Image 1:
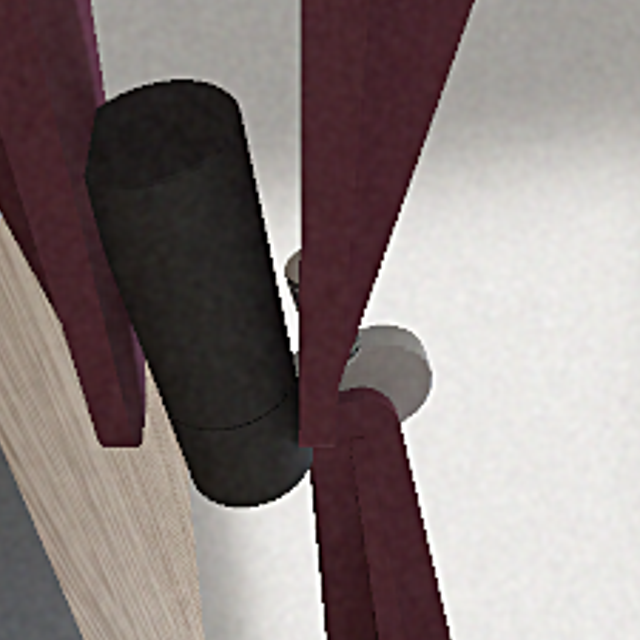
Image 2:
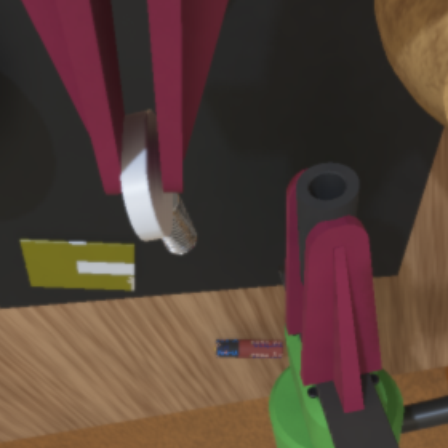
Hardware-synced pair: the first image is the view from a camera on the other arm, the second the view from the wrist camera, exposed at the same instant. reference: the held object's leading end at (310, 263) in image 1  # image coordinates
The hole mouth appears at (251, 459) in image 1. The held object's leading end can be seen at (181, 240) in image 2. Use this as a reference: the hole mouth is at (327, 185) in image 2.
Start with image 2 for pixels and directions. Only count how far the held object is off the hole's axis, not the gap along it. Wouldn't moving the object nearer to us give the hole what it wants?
No

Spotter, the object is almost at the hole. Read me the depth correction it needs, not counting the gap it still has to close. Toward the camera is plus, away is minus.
-12.8 mm

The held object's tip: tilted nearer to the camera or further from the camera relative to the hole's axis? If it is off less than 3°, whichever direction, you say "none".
Further

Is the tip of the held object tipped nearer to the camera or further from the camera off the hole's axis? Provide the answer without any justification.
Further

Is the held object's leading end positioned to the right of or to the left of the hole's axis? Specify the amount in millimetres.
Left, 45.0 mm

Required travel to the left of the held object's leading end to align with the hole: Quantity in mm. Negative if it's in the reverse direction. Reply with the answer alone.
-45.0

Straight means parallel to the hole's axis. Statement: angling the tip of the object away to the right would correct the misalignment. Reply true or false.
false

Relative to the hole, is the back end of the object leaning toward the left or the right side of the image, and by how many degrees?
Toward the left side, 3 degrees
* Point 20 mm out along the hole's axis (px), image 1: (276, 543)
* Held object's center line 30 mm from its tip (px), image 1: (349, 385)
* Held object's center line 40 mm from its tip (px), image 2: (136, 152)
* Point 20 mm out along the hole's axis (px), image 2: (328, 133)
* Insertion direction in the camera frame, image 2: [0.23, 0.48, 0.85]
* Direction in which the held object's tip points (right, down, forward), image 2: [0.27, 0.37, 0.89]
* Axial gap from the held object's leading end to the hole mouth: 2.6 mm
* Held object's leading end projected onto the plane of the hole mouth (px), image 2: (183, 245)
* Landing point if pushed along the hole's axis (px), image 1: (307, 249)

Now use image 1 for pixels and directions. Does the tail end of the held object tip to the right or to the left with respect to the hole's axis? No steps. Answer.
Right

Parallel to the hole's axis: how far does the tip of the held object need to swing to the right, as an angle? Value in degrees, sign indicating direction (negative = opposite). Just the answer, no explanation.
7
